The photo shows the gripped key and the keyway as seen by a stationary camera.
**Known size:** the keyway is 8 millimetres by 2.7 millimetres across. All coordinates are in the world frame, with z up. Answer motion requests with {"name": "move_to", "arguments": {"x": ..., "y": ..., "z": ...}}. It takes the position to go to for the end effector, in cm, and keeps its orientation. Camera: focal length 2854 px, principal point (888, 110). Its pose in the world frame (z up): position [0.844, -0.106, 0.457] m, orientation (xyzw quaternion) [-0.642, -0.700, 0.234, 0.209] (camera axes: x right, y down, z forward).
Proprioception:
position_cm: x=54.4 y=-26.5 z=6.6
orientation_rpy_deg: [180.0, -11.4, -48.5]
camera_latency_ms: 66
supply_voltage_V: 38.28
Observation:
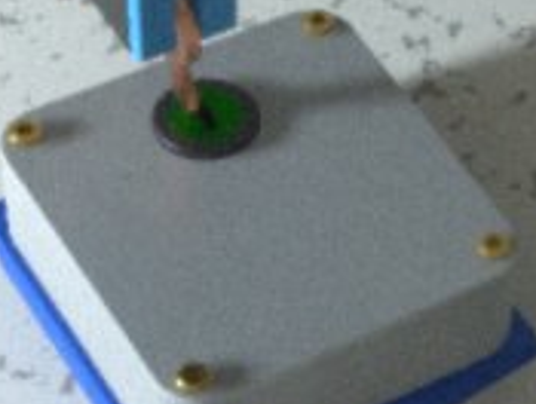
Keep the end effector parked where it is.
{"name": "move_to", "arguments": {"x": 54.4, "y": -26.5, "z": 6.6}}
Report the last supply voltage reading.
38.28 V
